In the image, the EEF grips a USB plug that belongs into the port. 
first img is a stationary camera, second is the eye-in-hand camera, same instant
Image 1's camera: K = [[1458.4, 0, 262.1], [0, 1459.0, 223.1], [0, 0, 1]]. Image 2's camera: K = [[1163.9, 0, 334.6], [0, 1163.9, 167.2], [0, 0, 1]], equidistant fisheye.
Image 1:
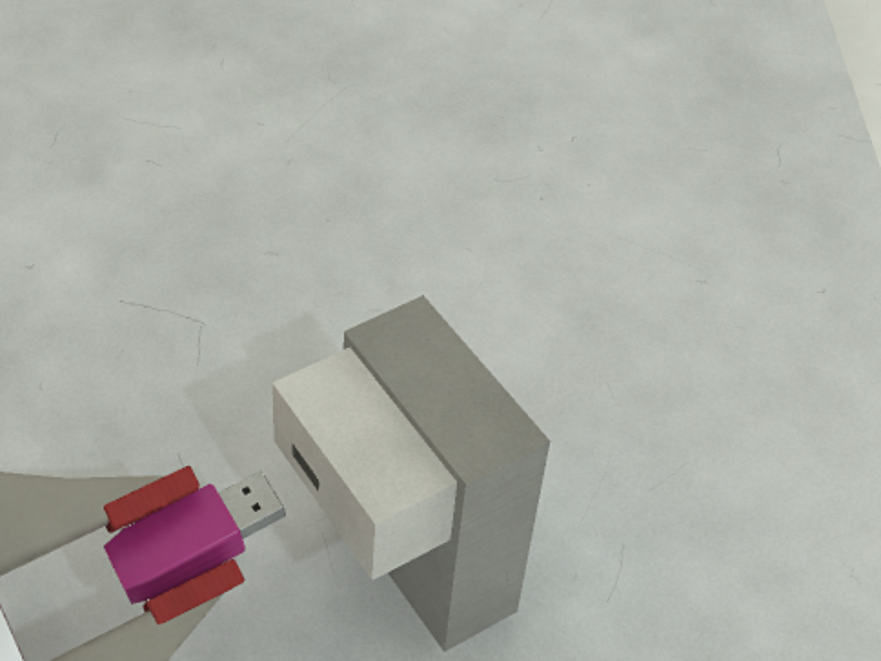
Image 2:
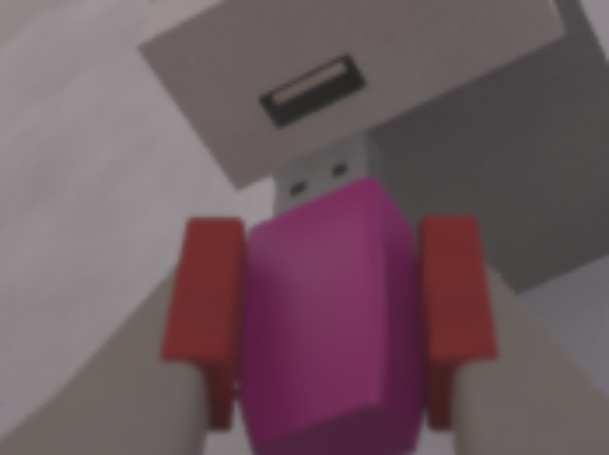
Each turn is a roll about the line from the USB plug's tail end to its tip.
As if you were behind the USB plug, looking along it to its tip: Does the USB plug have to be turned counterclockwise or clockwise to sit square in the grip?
clockwise
